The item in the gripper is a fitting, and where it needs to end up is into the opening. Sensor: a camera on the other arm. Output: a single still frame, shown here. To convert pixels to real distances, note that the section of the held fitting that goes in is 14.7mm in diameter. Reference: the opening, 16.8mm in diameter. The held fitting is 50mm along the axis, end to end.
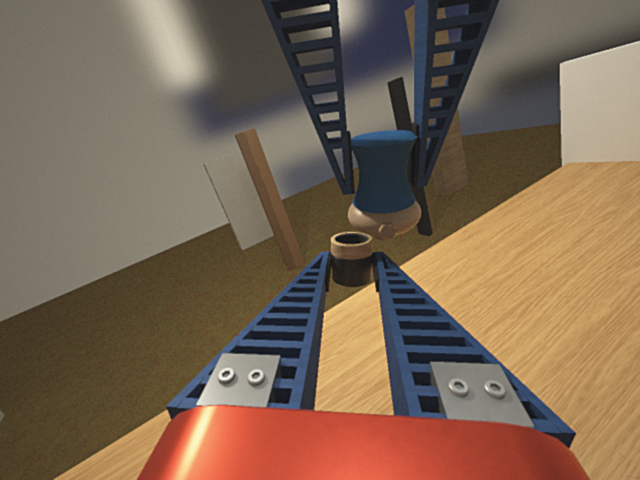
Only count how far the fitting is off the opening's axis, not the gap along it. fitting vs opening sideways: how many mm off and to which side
17 mm, right
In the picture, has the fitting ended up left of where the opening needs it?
No
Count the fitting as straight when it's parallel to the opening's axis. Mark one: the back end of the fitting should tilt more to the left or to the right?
right
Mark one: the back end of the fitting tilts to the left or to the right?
left
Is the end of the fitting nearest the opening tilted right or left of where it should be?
right
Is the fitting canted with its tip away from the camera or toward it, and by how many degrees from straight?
Tip away from the camera, 11°
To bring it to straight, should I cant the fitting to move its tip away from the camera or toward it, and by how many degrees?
Tip toward the camera, 11°
